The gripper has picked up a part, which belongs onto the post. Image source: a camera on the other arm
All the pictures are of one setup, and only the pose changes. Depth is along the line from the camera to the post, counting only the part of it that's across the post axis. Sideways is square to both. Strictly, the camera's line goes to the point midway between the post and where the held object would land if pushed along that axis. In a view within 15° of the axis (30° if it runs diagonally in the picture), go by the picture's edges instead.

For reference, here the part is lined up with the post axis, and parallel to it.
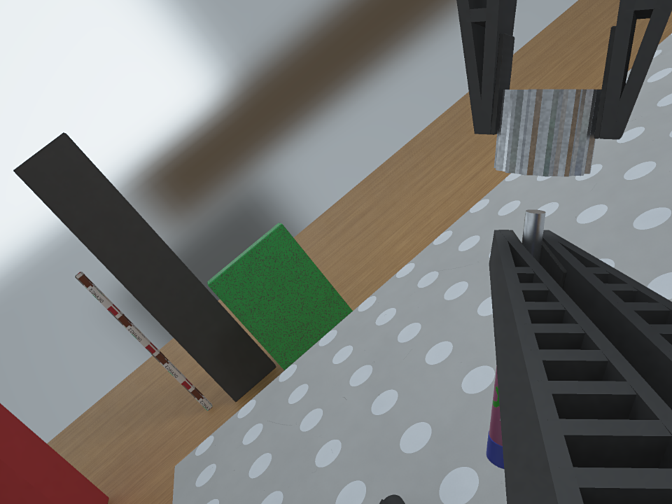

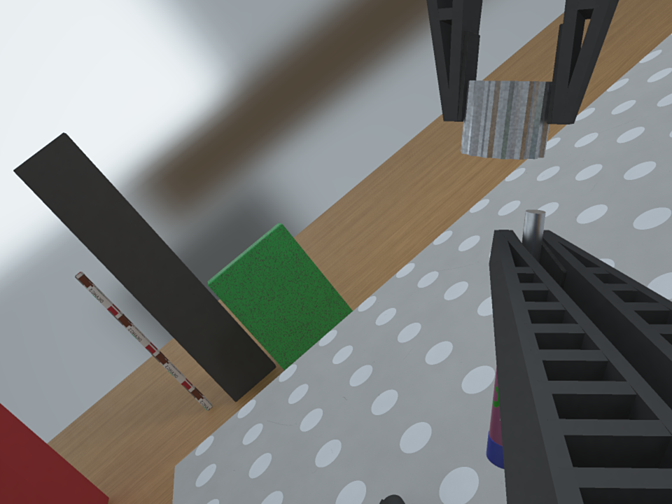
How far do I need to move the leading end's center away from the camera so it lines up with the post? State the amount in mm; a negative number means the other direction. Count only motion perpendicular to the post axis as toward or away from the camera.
-13.3
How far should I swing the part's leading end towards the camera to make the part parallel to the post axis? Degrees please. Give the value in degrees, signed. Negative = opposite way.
1
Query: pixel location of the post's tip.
x=535, y=211

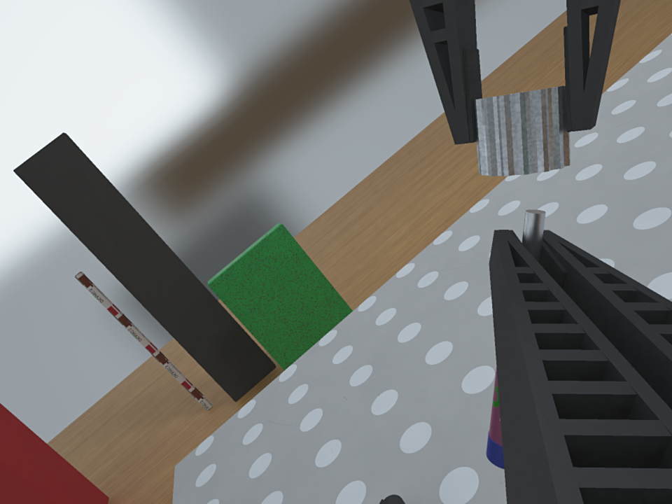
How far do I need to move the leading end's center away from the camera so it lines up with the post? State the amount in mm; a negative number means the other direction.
-4.4
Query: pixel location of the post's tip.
x=535, y=211
